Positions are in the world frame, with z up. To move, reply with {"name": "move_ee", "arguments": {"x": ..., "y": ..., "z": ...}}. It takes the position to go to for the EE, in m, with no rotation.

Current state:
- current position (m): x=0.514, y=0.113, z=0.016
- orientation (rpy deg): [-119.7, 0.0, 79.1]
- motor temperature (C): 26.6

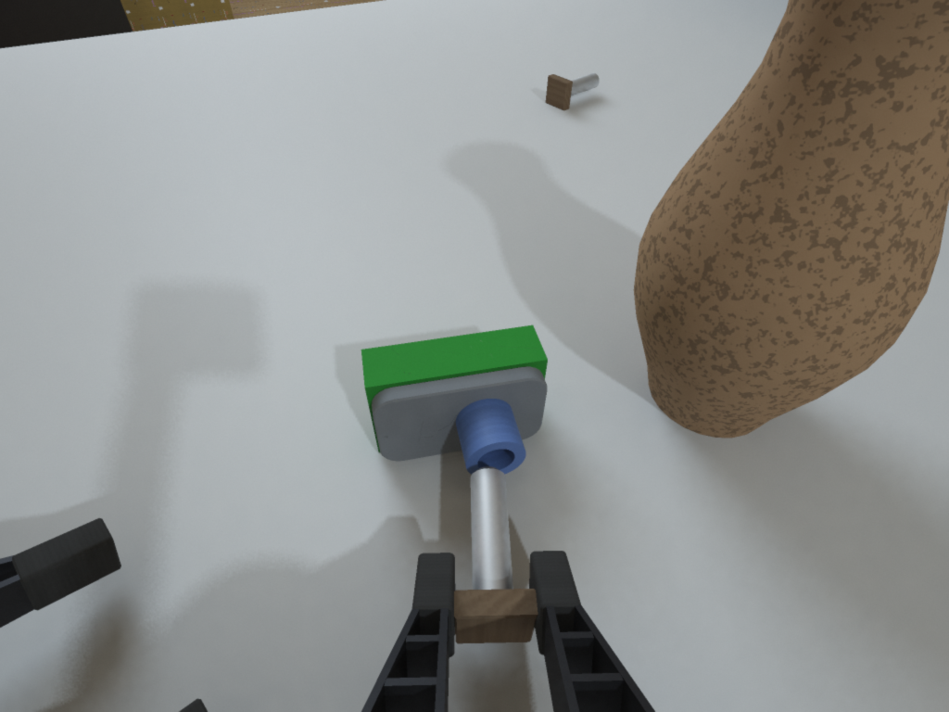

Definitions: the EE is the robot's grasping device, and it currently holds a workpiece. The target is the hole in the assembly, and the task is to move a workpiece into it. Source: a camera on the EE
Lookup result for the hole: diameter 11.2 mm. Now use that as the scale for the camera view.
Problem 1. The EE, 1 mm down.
{"name": "move_ee", "arguments": {"x": 0.514, "y": 0.113, "z": 0.015}}

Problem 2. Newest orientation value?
[-119.7, 0.0, 79.1]
